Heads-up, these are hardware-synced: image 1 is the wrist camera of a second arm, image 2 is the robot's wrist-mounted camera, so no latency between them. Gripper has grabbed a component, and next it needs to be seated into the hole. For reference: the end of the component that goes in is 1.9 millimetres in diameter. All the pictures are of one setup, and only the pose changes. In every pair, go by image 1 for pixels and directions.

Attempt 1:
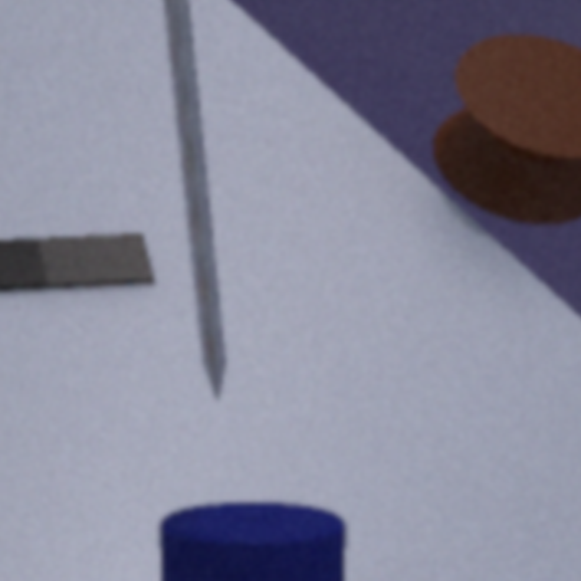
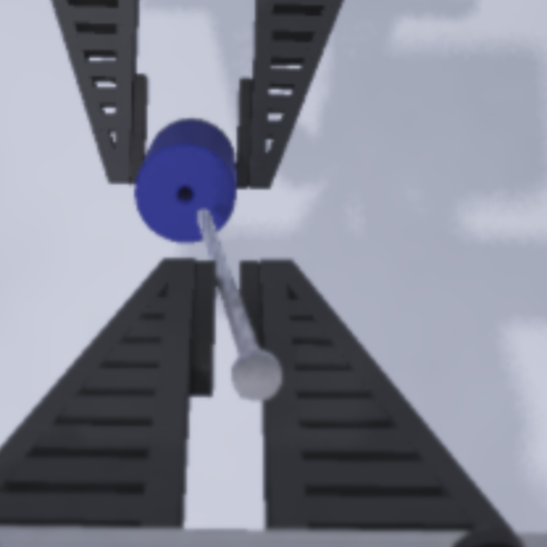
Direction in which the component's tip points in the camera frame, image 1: [0.10, 0.95, 0.29]

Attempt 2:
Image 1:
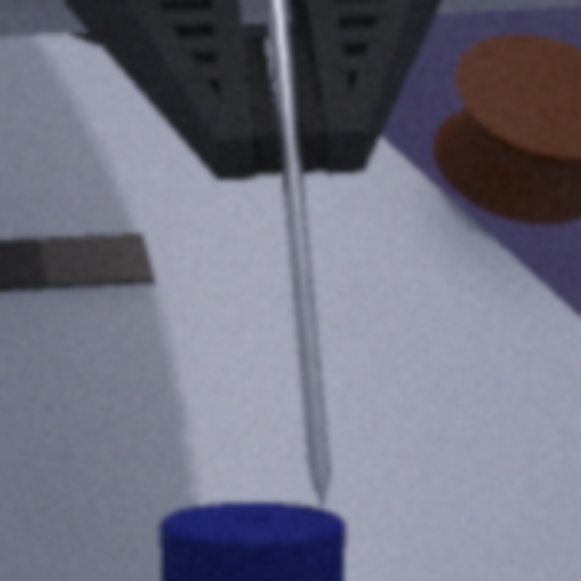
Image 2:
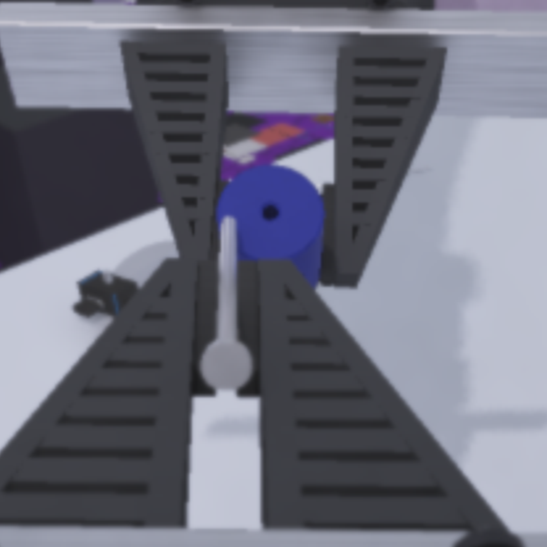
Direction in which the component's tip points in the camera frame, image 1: [0.07, 0.95, -0.31]

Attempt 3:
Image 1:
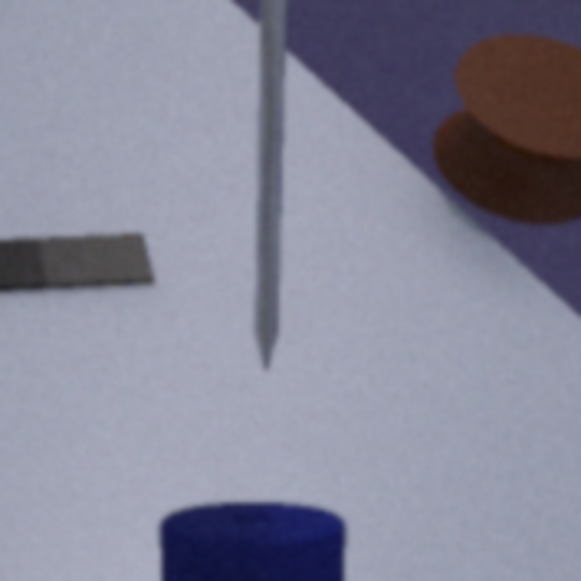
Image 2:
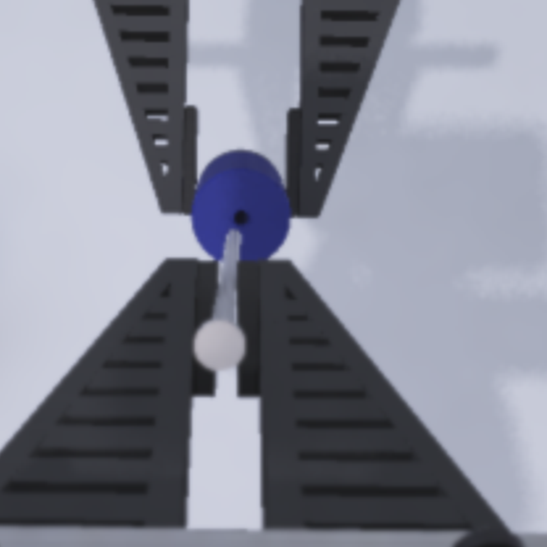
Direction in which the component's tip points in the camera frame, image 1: [-0.02, 0.95, 0.32]

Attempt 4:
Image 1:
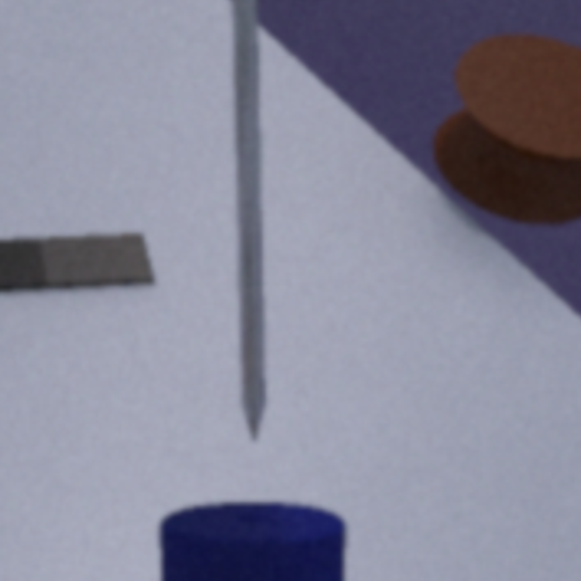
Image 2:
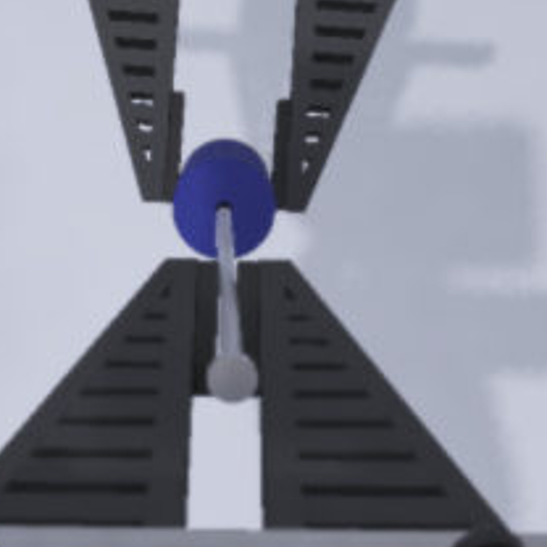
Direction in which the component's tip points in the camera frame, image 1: [0.02, 0.97, 0.23]

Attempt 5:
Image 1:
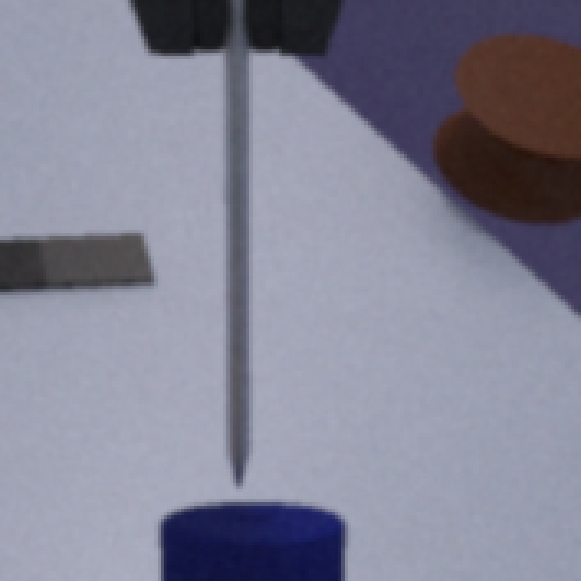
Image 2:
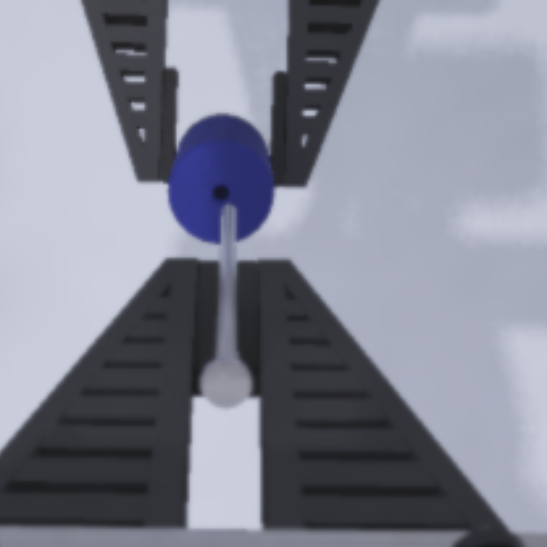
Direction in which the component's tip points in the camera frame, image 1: [0.00, 0.96, 0.27]
